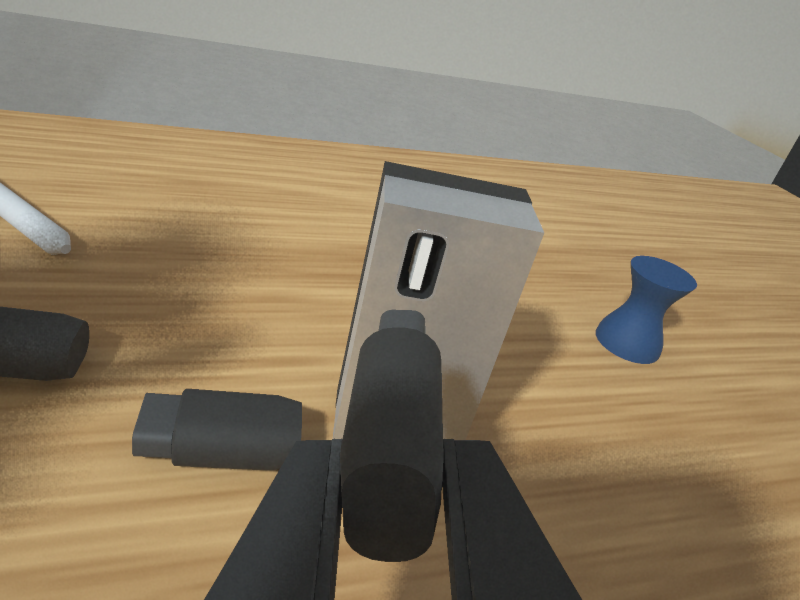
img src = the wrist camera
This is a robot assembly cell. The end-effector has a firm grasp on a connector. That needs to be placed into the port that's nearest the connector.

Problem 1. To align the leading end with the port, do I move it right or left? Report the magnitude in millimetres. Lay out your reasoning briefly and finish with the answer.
Leading end at (402, 348), port at (421, 266)
Gap along the axis ≈ 28.8 mm
Pushed straight in, it lands at (400, 267)
Its miss has a component of 20.5 px left
Scale that way ≈ 4.63 px/mm
Offset = 20.5 / 4.63 = 4.4 mm
Final answer: 4.4 mm right
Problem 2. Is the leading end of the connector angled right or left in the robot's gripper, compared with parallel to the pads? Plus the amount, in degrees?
3° right
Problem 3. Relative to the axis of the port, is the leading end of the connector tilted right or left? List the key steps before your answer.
Leading end at (402, 348)
30 mm back along its center line: (392, 468)
If it were straight, that would be at (405, 483)
The difference has a component of 11.8 px left
At about 7.39 px/mm, that's 11.8 / 7.39 = 1.6 mm
Its rear end leans asin(1.6 / 30) = 3° that way, so its leading end points right
Final answer: Right
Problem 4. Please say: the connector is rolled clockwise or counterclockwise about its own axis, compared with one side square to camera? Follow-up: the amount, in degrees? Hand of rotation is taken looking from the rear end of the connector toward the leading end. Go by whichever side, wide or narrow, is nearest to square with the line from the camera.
3° counterclockwise
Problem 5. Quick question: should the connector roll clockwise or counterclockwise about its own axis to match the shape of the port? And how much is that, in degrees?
12° clockwise
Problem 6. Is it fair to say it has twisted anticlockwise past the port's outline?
Yes
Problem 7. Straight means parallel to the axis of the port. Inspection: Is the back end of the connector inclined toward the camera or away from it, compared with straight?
The back end is inclined 5° toward the camera.
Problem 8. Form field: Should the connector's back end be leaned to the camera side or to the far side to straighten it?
The back end should be leaned 5° to the far side.
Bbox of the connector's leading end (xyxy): [380, 308, 425, 385]
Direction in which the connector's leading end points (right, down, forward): [0.06, -0.47, 0.88]
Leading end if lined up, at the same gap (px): (427, 348)
